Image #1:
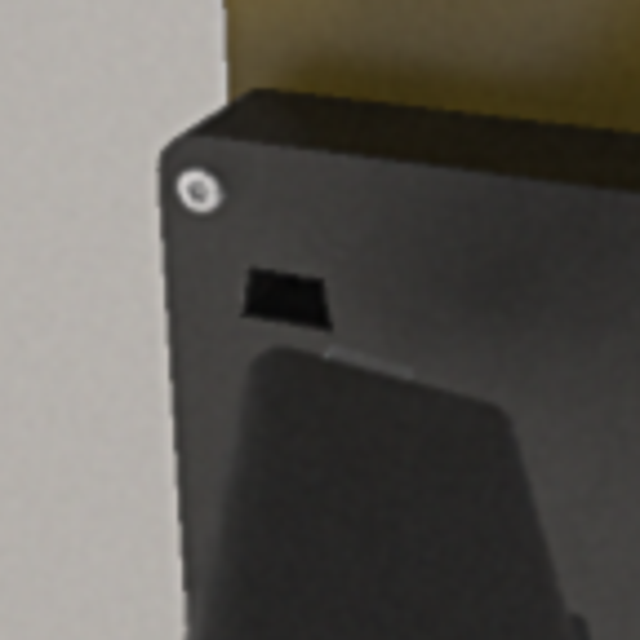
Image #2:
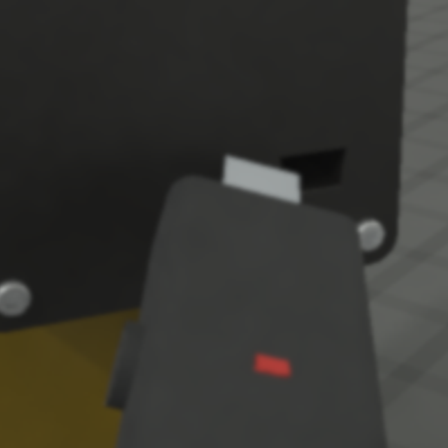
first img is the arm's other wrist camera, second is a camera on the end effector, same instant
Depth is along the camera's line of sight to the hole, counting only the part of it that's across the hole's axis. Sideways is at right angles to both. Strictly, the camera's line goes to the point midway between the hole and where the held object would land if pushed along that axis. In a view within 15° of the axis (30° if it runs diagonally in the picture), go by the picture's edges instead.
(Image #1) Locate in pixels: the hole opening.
x=284, y=298
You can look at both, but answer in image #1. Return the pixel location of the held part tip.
x=364, y=379
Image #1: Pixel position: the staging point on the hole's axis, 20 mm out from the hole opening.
x=195, y=389
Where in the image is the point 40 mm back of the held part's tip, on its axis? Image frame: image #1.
x=372, y=601
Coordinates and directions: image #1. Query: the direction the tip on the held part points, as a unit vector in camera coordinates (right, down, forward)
[-0.03, -0.26, 0.97]
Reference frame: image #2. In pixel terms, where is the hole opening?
x=314, y=171
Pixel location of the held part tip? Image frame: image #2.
x=256, y=181
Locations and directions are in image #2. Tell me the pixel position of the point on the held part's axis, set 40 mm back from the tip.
x=251, y=373
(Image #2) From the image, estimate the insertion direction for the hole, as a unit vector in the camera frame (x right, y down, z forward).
[-0.34, -0.35, 0.87]
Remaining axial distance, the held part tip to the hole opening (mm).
7.7 mm
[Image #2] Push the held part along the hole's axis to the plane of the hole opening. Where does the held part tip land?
x=237, y=162
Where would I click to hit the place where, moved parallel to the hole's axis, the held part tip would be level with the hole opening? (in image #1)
x=391, y=344
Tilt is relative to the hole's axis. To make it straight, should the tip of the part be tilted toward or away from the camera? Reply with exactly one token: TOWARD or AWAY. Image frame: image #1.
TOWARD
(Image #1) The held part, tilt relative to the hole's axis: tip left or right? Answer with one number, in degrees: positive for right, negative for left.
-13
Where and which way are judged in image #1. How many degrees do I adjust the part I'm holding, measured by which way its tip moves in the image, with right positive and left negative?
13°
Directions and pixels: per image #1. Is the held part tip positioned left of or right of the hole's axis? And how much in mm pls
right, 11.5 mm
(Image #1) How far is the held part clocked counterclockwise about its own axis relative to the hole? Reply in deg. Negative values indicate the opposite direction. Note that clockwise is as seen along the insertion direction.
-16
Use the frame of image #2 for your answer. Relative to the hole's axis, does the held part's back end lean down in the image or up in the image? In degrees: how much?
down, 21°
